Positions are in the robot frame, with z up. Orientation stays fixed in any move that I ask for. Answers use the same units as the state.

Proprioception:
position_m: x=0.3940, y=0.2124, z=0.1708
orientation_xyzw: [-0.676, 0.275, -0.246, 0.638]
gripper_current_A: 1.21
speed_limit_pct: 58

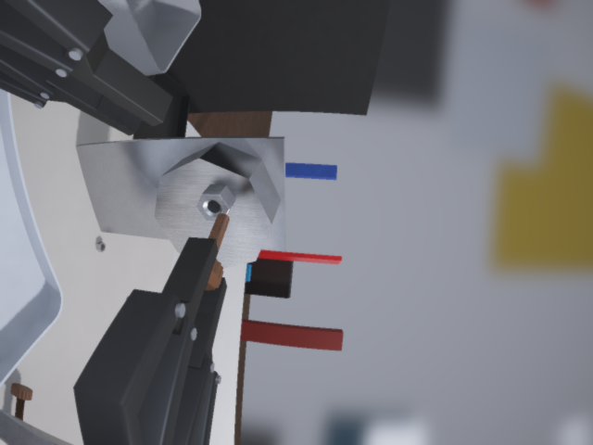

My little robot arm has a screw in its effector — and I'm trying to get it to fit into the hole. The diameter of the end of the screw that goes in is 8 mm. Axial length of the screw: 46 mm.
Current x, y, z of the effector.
x=0.3940, y=0.2124, z=0.1708
